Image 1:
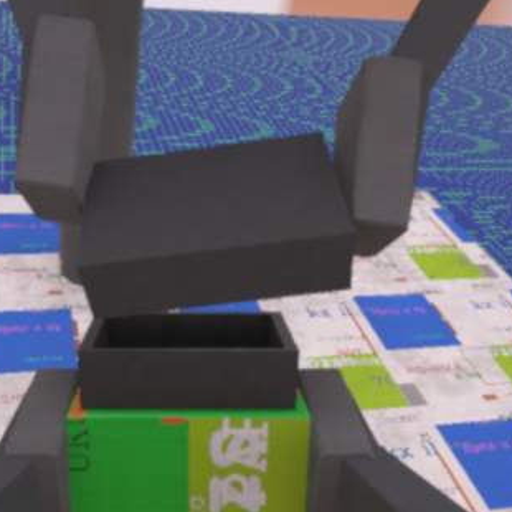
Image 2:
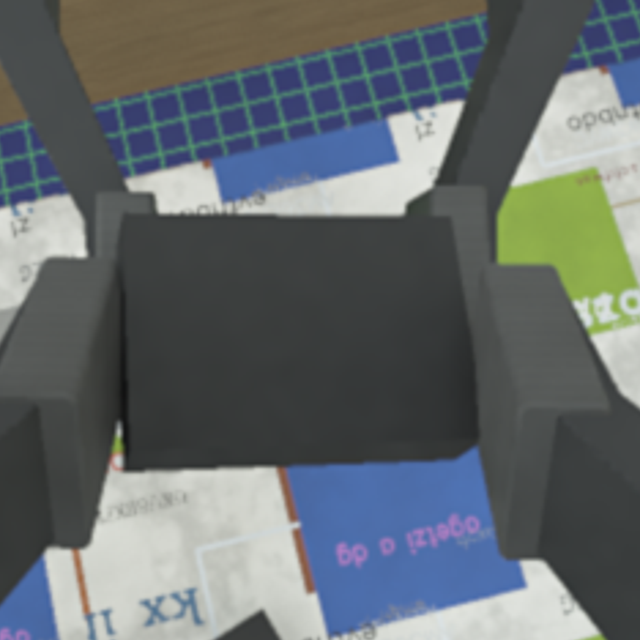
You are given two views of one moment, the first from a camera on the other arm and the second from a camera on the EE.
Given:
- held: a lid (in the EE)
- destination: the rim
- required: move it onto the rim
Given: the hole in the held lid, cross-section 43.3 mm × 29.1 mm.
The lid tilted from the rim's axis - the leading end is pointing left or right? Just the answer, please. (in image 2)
left

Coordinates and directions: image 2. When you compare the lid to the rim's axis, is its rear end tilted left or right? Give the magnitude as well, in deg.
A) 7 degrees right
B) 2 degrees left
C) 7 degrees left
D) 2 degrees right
A
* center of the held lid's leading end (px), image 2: (282, 354)
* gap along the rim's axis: 17.1 mm

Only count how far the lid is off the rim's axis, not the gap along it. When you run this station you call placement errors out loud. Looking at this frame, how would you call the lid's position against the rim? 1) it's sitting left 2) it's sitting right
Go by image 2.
1

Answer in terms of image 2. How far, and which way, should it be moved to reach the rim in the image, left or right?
5.3 mm right

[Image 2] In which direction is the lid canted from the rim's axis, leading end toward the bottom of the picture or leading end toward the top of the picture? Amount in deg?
29 degrees down
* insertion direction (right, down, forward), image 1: [0.00, 0.95, 0.32]
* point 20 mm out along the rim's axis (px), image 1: (188, 231)
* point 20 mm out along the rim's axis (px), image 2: (322, 380)
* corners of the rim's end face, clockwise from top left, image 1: (95, 311), (280, 311), (299, 351), (76, 350)
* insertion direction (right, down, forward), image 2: [-0.07, -0.06, 1.00]

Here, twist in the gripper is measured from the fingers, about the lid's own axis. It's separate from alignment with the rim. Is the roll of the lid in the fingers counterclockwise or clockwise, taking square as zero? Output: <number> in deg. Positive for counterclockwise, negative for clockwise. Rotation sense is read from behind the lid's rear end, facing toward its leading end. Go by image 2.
6
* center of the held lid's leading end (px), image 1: (215, 249)
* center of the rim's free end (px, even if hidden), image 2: (305, 354)
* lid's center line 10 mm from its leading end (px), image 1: (209, 206)

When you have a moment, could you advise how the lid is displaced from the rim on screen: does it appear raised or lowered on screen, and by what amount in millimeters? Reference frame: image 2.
Raised, 3.1 mm

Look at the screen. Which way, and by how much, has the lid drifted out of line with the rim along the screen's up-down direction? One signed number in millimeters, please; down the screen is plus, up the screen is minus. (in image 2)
-3.1 mm
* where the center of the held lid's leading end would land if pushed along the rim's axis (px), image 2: (272, 334)
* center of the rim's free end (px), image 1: (188, 329)
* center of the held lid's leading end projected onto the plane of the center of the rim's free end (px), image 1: (214, 334)

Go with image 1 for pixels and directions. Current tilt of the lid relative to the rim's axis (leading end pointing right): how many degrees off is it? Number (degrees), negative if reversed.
7

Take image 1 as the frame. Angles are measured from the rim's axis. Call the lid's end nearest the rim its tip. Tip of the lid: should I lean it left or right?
Left.

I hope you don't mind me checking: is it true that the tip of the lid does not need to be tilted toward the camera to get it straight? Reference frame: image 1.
No

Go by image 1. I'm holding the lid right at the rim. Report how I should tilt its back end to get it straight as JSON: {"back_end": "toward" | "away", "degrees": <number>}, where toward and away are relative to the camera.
{"back_end": "away", "degrees": 29}
